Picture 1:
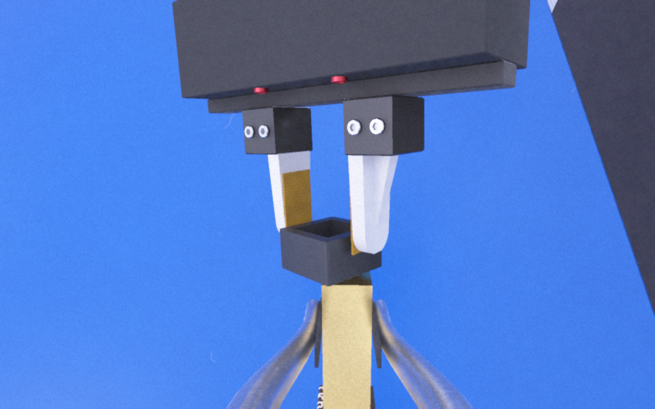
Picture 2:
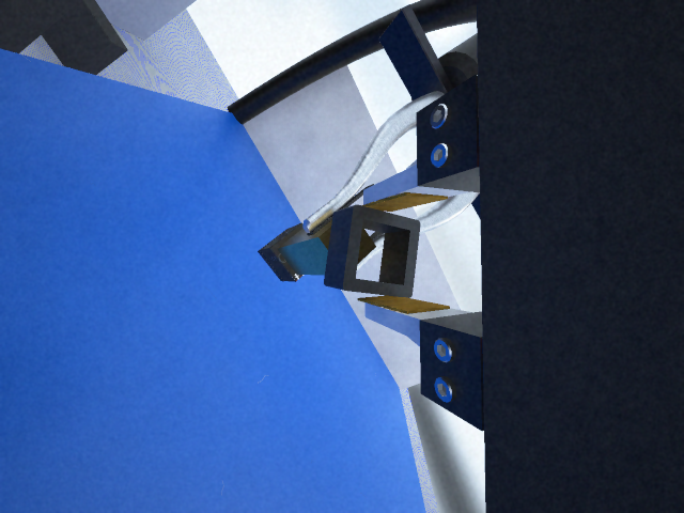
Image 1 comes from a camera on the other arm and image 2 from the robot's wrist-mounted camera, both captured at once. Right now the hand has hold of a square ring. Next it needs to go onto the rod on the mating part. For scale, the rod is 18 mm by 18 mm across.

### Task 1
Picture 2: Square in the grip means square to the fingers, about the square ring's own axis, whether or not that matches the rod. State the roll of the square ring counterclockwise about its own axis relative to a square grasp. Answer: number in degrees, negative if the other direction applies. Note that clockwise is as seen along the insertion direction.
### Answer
-10
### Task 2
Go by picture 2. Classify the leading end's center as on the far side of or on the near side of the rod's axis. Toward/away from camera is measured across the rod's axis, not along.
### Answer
far side
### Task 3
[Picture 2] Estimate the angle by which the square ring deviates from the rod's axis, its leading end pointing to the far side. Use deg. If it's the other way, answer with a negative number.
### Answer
1
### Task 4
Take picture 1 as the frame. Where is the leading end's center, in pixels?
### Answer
(331, 267)
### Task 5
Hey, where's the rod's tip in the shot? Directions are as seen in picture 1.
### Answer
(346, 275)
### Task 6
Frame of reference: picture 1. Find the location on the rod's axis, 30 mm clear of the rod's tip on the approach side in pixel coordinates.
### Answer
(346, 197)
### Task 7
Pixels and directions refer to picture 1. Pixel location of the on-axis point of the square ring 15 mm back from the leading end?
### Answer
(330, 228)
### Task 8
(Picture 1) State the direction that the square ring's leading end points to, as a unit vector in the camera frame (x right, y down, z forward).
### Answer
[0.04, 0.98, 0.19]
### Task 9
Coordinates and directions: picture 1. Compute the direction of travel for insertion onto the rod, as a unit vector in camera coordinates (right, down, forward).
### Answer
[0.01, 0.97, 0.23]
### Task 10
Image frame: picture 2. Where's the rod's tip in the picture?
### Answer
(348, 242)
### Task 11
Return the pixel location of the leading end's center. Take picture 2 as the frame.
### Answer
(360, 253)
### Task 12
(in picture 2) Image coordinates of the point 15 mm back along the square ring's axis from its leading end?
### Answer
(383, 253)
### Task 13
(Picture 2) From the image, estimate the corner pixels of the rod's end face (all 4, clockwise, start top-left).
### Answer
(318, 237), (351, 209), (376, 246), (346, 275)
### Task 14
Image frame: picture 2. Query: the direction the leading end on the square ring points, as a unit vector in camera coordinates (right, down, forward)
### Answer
[-0.43, 0.01, 0.90]
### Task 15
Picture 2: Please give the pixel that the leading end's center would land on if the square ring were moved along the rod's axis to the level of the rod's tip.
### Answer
(356, 254)
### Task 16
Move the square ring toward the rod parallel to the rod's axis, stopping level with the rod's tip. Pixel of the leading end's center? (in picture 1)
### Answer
(331, 274)
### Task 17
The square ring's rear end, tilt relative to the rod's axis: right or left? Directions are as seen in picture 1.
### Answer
left
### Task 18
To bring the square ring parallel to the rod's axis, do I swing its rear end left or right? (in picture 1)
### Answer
right
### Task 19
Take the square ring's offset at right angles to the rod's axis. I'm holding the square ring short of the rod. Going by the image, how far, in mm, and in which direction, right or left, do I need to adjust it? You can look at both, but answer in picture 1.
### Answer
6 mm, right
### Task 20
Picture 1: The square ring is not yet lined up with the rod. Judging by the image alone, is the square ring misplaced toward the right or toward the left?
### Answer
Toward the left
